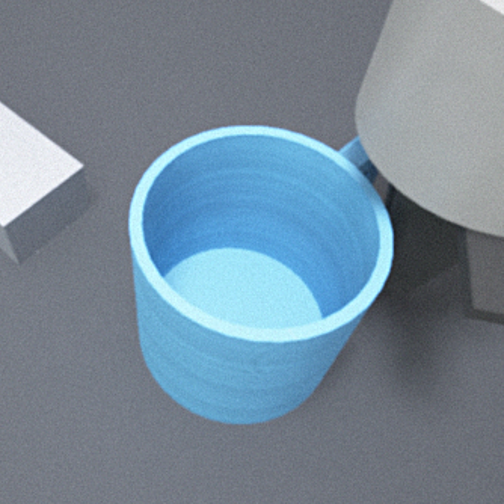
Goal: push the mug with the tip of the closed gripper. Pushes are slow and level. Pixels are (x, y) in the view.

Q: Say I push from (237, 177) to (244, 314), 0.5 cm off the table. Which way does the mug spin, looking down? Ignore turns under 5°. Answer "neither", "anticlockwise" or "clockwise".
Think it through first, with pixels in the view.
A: In the view, it goes mostly down.
The center of mass is at (253, 280). Projected to the push's height, it's at (245, 312).
The push's line passes through the center of mass.
Pushing down, through the center of mass, slides it with almost no turn.
Answer: neither
